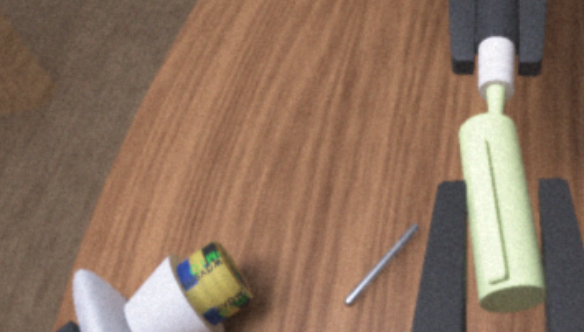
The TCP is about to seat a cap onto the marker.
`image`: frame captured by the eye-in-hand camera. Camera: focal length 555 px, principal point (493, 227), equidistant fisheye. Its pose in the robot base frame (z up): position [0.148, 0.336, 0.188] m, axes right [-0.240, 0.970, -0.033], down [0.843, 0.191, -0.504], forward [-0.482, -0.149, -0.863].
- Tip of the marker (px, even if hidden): (495, 122)
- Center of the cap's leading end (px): (487, 131)
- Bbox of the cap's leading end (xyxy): [458, 112, 515, 149]
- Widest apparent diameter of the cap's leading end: 57 px
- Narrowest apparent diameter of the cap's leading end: 37 px
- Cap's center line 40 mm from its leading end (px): (512, 291)
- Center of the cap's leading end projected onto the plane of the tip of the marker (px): (487, 122)
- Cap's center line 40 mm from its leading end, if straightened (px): (483, 296)
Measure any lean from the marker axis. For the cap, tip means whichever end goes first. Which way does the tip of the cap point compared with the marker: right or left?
Left
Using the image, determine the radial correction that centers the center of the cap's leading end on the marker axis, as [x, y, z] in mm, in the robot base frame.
[-0.4, 1.8, -0.1]
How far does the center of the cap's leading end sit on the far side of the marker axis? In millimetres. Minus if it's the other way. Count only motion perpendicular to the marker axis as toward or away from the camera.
-0.1
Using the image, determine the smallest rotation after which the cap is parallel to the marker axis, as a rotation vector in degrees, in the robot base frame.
[-1, 3, -8]
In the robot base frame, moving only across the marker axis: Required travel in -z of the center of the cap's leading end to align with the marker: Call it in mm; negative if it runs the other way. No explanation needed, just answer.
0.1
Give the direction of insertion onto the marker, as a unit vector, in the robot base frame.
[-0.97, -0.22, 0.05]
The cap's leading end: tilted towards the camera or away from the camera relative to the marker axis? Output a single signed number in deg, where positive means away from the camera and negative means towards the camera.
3
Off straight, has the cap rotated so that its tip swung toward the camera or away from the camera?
Away from the camera
